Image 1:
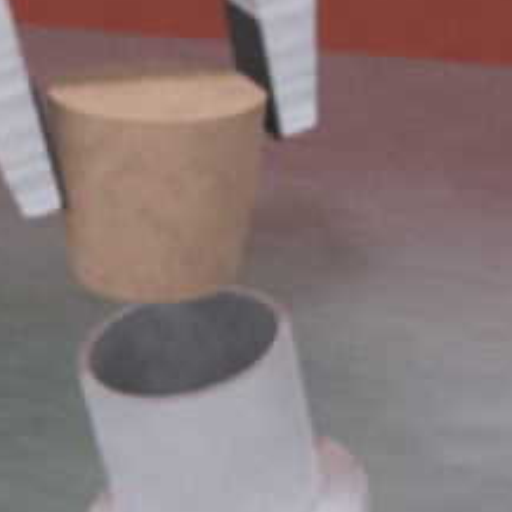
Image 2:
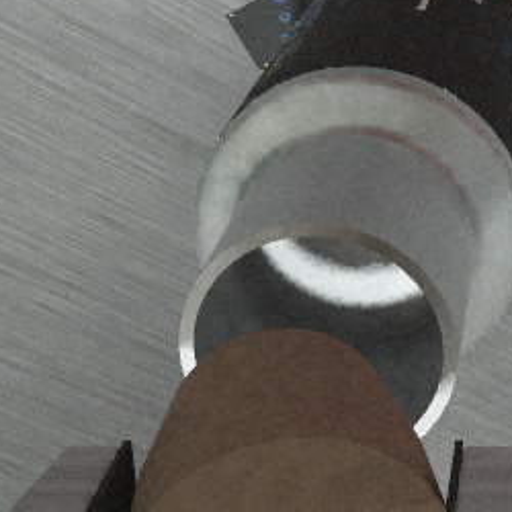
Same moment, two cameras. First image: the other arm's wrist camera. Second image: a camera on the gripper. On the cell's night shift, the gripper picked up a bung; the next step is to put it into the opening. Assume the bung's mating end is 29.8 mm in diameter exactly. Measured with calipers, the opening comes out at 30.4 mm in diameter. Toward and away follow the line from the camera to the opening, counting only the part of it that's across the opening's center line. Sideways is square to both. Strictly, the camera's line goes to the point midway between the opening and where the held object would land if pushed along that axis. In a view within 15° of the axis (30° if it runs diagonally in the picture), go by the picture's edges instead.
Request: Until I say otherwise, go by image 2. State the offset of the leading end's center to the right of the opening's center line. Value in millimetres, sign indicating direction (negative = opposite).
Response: -1.2

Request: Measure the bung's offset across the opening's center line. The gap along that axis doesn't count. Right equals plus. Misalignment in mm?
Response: -1.2 mm

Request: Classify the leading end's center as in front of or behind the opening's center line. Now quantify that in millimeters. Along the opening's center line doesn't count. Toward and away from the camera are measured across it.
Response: 2.0 mm behind
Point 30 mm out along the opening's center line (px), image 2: (264, 505)
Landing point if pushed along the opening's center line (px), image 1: (174, 348)
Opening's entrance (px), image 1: (182, 340)
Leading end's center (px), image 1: (154, 269)
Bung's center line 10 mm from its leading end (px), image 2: (283, 479)
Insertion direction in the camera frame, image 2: [0.02, -0.28, 0.96]
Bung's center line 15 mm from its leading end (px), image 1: (156, 174)
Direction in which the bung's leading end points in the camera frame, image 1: [-0.02, 0.94, 0.34]
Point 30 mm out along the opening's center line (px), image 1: (140, 168)
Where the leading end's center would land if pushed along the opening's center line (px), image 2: (303, 362)

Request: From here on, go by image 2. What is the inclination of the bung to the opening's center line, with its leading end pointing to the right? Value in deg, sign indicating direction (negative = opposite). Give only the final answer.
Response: -12.8

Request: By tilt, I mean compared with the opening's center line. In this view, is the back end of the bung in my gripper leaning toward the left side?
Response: No

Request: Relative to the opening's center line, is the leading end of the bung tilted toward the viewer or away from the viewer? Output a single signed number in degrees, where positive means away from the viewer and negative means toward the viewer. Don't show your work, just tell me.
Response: 6.1

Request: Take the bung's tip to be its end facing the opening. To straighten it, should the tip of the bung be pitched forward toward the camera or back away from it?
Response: The tip should be pitched forward toward the camera.
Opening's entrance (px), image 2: (318, 351)
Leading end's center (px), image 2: (279, 428)
